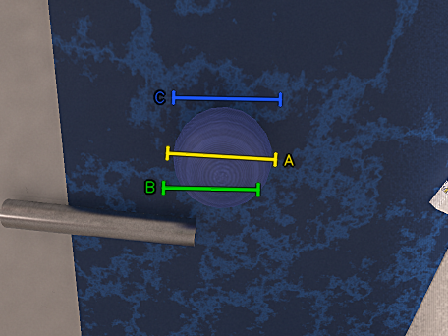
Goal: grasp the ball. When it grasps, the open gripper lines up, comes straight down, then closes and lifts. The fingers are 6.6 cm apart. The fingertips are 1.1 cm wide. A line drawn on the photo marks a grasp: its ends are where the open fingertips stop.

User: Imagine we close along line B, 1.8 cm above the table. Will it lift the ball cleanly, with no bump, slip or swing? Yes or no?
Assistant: No
